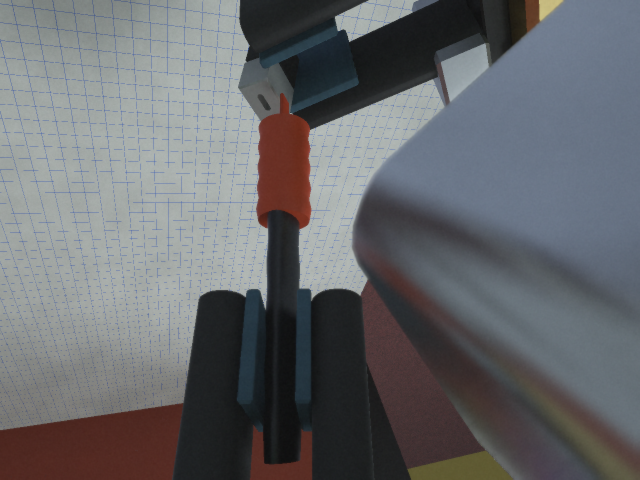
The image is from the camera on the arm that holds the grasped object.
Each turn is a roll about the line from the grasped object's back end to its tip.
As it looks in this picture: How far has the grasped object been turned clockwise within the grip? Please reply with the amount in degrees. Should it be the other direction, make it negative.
-16

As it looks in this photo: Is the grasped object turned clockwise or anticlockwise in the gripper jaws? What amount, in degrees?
16° anticlockwise

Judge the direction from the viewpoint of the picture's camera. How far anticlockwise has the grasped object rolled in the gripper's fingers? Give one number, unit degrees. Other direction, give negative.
16
